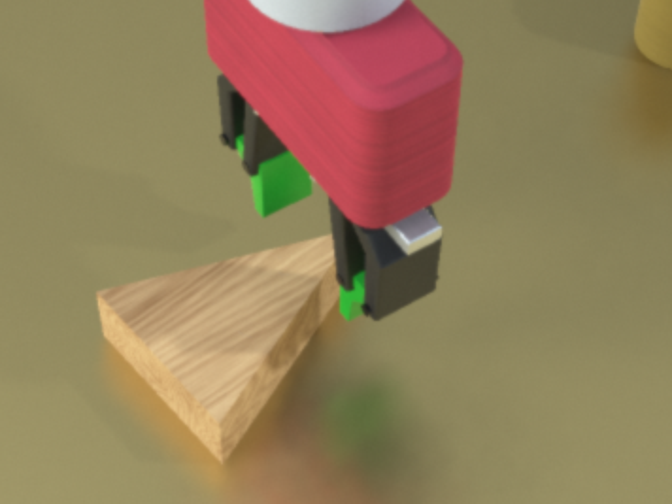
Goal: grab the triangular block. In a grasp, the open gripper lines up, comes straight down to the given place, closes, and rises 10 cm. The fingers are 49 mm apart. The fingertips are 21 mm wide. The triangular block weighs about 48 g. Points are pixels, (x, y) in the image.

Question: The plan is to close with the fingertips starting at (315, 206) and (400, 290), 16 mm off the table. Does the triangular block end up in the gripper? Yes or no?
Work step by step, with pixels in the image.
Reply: Way in: clear.
The fingers overlap it by 10 mm from their tips.
Width at the pads: 7 mm
Once gripped, the pads press on it about 20° from head-on.
Weight: about 48 g
Center of mass: (227, 333), 53 mm horizontally from the middle of where it's gripped
The pads can hold that.
Answer: Yes
